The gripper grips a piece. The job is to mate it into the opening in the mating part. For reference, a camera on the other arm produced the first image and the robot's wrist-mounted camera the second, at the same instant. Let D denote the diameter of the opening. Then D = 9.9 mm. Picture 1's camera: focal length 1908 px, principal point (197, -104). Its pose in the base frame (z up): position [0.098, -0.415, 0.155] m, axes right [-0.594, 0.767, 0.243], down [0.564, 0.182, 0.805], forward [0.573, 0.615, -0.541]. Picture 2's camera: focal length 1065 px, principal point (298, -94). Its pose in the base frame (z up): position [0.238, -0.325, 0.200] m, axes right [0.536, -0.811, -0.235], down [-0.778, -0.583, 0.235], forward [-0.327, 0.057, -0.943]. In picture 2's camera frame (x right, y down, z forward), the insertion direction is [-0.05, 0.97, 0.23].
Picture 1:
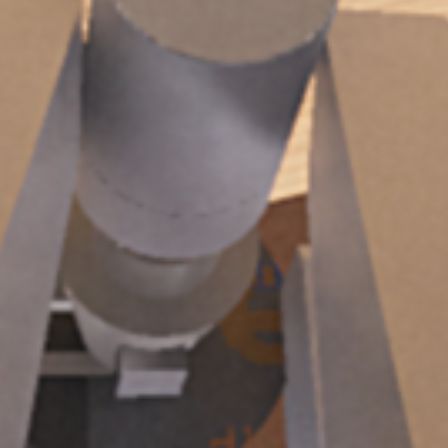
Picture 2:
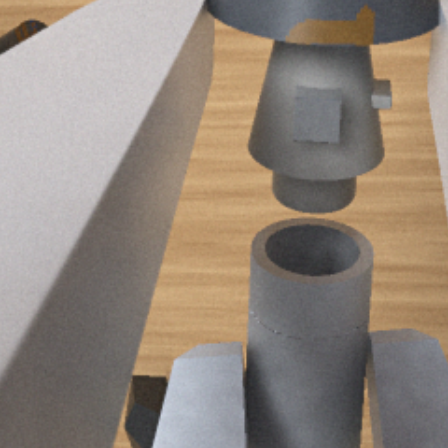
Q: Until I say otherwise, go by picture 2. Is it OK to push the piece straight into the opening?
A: Yes. It's lined up and straight, so push it straight in.
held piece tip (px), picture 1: (164, 205)
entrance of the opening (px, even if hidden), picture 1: (172, 161)
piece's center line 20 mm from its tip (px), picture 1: (135, 321)
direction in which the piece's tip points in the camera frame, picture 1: [0.12, -0.56, -0.82]
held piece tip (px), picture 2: (313, 193)
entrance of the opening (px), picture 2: (312, 249)
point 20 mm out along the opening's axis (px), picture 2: (322, 67)
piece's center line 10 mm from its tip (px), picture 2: (318, 102)
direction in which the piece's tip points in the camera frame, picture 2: [-0.05, 0.97, 0.23]
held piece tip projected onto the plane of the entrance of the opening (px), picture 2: (310, 248)
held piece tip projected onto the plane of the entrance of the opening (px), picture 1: (175, 161)
